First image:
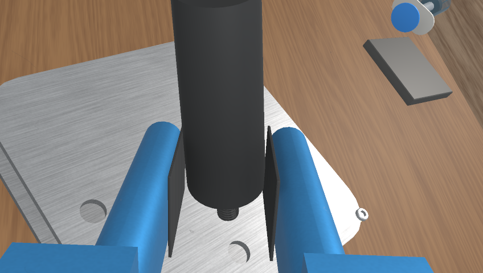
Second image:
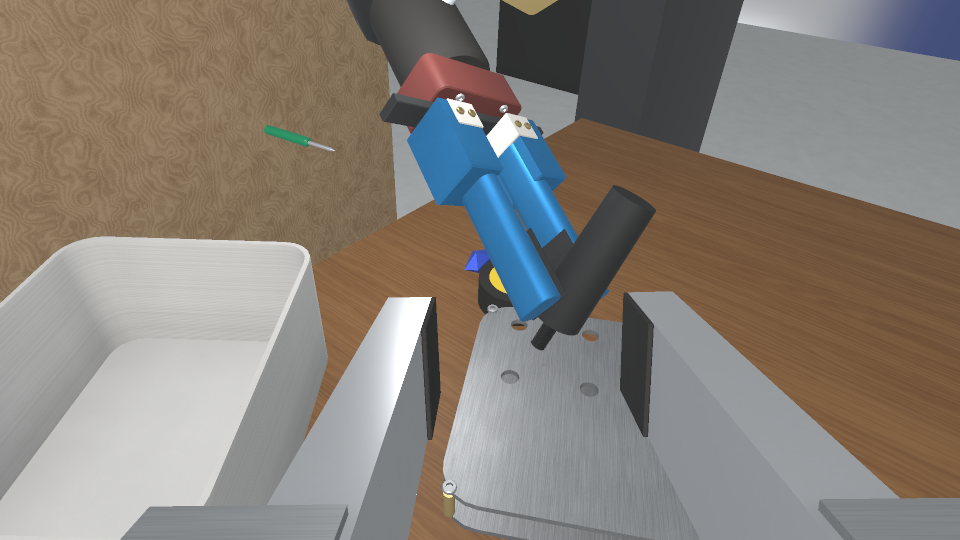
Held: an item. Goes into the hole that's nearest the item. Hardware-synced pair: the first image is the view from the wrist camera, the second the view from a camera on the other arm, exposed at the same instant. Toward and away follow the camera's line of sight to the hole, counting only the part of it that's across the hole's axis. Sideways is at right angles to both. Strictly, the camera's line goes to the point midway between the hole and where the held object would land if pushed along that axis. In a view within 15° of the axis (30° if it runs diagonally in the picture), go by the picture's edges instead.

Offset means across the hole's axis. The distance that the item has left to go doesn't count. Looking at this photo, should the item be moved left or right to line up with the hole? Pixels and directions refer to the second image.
It should be moved left.
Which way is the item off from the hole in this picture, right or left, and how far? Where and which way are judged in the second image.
Right, 12.0 mm
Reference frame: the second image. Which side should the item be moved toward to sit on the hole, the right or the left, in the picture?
left
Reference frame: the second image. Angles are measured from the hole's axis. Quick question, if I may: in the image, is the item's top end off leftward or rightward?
It is off 23° rightward.
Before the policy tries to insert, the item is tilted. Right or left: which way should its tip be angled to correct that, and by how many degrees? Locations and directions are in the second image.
Right, 23 degrees
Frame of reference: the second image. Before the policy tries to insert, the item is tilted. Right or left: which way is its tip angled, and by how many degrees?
Left, 23 degrees
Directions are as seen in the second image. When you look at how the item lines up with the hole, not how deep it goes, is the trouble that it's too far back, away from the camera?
Yes
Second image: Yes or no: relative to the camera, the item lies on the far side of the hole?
Yes
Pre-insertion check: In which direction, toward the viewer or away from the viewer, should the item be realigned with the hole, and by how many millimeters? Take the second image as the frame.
Toward the viewer, 6.4 mm
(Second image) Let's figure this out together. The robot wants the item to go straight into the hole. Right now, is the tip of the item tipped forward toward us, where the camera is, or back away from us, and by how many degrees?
Forward toward us, 14 degrees.
